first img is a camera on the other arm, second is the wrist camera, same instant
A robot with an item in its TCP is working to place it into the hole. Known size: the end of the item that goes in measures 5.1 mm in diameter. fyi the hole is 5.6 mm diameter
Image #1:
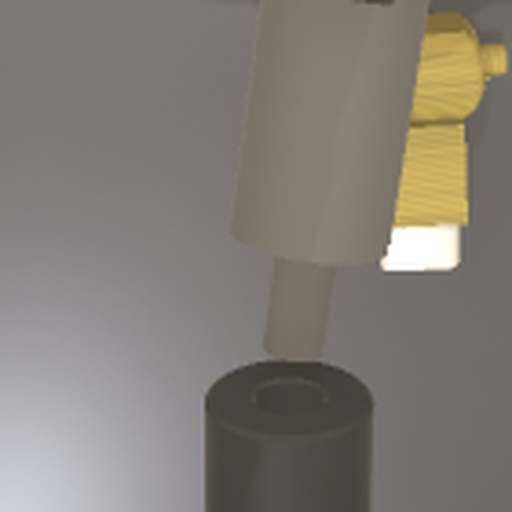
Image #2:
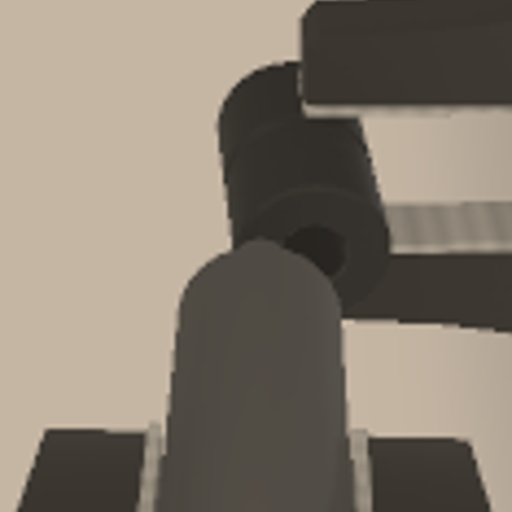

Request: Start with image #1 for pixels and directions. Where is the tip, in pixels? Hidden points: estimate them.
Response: (292, 351)
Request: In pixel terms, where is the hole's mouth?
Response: (289, 395)
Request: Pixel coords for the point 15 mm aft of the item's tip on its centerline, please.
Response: (319, 173)
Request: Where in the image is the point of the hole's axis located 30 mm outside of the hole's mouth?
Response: (292, 27)
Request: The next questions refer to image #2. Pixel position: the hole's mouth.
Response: (313, 256)
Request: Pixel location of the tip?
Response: (260, 266)
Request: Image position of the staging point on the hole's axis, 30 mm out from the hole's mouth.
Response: (359, 491)
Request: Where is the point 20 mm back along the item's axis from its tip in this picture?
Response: (258, 386)
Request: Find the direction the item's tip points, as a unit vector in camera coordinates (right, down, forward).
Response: [0.02, -0.30, 0.95]
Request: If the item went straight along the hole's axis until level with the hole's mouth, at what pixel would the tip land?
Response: (259, 255)
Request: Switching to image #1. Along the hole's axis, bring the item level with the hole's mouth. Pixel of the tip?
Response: (292, 368)
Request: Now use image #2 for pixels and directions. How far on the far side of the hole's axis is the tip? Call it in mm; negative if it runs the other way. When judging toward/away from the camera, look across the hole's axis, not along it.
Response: -1.0
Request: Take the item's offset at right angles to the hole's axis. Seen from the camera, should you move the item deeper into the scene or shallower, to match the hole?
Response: Deeper
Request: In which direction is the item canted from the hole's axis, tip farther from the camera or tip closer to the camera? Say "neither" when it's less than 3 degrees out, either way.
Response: farther
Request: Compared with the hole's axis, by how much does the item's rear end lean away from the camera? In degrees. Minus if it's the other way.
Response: -8
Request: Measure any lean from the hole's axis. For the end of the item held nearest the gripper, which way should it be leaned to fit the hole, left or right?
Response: right
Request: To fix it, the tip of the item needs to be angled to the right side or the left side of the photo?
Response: It needs to be angled to the left side.
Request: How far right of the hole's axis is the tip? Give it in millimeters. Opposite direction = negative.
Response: -4.5
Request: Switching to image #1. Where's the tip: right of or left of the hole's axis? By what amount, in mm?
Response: 0.2 mm right
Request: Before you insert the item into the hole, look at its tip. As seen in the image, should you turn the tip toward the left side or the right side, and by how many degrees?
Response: The right side, 8 degrees
